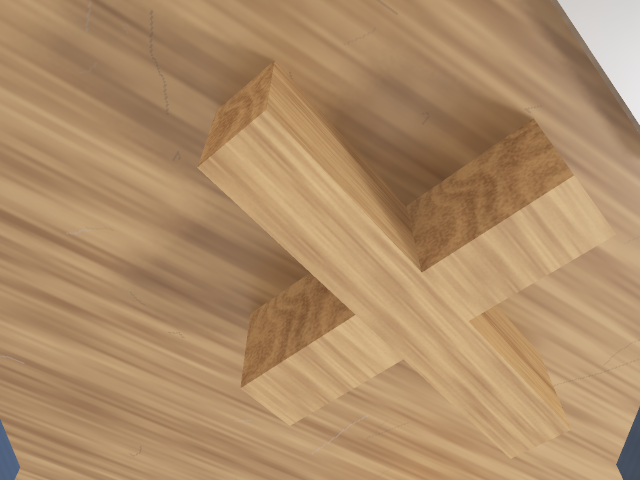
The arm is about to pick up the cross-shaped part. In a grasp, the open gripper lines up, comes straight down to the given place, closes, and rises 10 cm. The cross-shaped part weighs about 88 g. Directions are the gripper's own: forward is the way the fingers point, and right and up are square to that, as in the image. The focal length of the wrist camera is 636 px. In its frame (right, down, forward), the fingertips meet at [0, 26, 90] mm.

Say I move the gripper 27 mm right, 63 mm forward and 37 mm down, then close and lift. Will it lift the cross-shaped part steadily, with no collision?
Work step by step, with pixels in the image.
Open fingertips: [251, 322] and [595, 321]
Their height above the table: 35 mm
Way in: clear.
Between the pads: nothing. They close 3 mm short of it.
Answer: No
